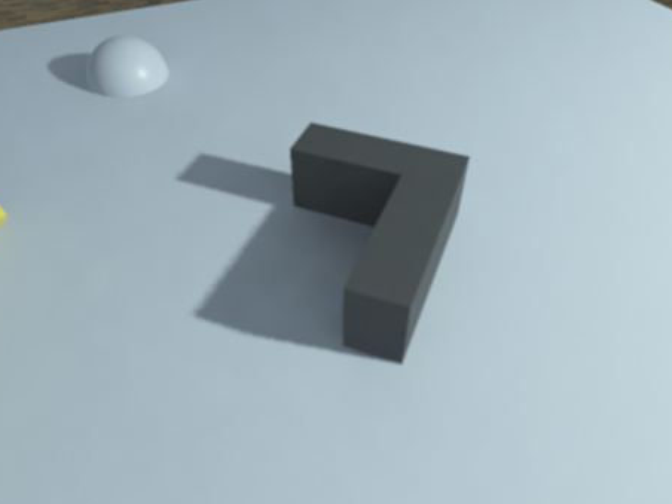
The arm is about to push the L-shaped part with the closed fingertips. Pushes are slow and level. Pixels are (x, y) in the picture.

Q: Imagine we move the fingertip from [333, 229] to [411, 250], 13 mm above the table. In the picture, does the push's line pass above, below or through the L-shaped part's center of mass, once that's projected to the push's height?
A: Below it

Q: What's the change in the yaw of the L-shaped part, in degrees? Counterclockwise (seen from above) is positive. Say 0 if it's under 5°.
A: 9
